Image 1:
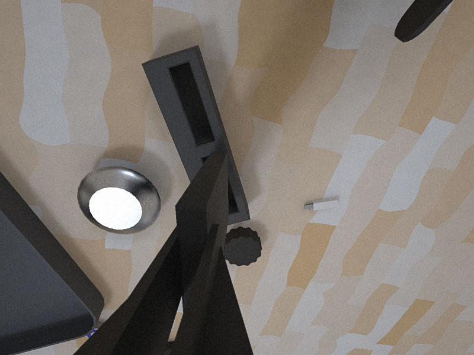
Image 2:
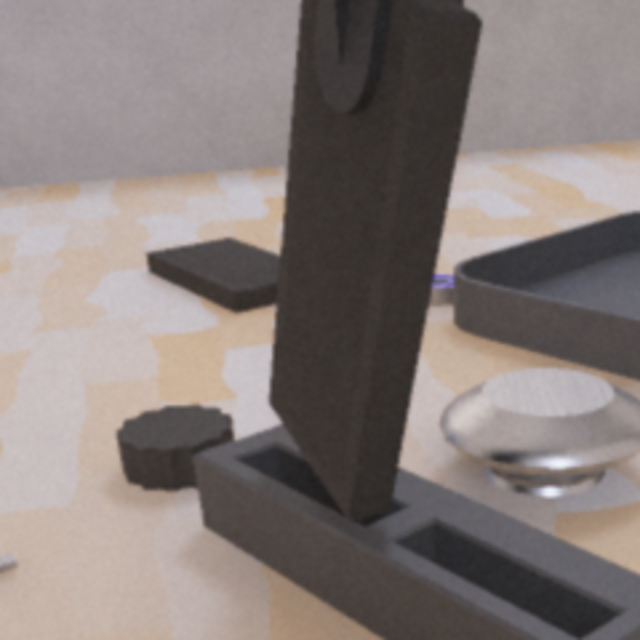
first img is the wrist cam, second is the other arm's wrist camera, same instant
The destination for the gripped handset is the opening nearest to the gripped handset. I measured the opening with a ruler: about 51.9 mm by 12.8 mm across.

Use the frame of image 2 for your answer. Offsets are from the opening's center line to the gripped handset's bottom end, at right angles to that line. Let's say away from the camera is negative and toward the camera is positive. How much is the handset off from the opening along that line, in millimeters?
+5.1 mm
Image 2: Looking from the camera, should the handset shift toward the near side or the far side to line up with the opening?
Far side
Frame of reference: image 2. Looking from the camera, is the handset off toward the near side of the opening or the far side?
Near side
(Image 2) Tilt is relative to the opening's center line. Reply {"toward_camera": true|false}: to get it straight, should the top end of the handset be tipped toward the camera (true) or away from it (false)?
{"toward_camera": false}
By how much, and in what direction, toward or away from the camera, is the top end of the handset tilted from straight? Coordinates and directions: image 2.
10° toward the camera
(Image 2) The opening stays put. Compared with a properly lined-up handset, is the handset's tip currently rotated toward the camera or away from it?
The tip is rotated 10° away from the camera.
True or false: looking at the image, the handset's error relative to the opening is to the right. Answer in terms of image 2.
True
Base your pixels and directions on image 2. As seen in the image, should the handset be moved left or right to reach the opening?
Left
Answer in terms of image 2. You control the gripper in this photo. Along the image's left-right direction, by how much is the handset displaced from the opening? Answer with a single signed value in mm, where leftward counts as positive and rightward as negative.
-2.4 mm
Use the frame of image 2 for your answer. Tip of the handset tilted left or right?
Left
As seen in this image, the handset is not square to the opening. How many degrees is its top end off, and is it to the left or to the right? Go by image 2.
9 degrees, to the right
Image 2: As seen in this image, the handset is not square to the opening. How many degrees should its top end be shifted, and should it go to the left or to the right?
9 degrees, to the left
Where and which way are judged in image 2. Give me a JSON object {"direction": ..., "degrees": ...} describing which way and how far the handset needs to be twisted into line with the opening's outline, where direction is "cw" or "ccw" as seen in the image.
{"direction": "ccw", "degrees": 15}
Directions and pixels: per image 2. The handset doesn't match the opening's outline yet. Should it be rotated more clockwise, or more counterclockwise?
It should be rotated more counterclockwise.
